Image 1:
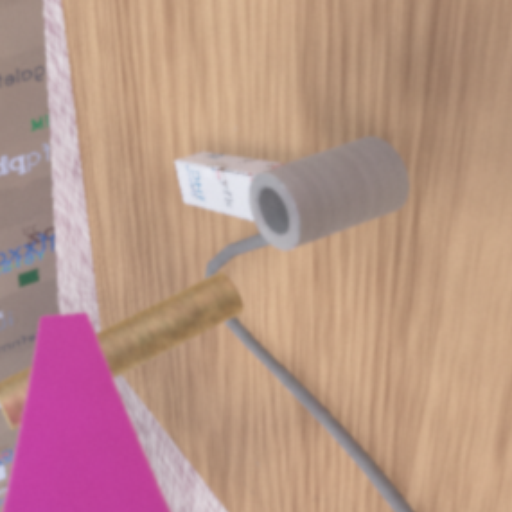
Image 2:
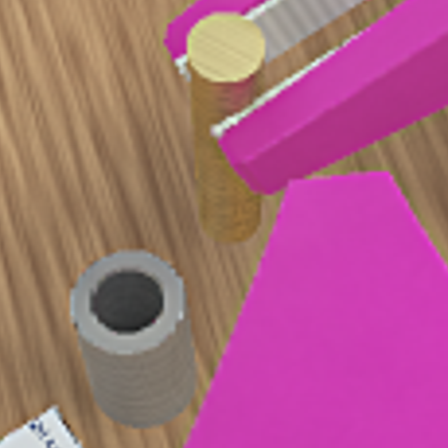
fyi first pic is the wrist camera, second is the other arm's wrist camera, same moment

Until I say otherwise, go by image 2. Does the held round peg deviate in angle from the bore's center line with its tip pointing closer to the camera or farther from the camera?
farther
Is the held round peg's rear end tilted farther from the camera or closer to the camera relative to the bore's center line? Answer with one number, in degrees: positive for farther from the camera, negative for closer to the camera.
-8
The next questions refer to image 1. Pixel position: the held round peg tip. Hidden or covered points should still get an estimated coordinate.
[229, 292]
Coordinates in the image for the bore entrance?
[271, 212]
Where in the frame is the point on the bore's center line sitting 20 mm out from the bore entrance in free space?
[196, 238]
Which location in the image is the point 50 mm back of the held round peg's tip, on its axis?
[15, 401]
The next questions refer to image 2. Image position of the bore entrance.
[127, 300]
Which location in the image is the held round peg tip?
[230, 214]
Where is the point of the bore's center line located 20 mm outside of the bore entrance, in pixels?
[115, 239]
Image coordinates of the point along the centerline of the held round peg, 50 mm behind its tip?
[226, 58]
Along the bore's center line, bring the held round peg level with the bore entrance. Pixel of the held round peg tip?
[236, 287]
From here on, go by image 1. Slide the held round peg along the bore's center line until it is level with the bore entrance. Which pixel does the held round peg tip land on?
[322, 258]
